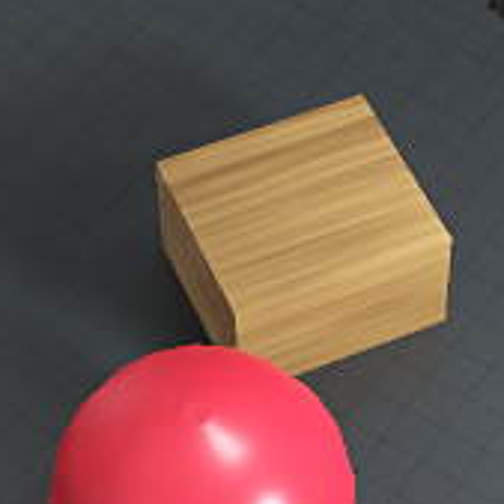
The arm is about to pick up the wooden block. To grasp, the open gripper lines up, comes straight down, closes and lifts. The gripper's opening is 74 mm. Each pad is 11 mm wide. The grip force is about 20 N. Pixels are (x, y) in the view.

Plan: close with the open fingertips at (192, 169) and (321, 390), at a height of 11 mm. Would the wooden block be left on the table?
No
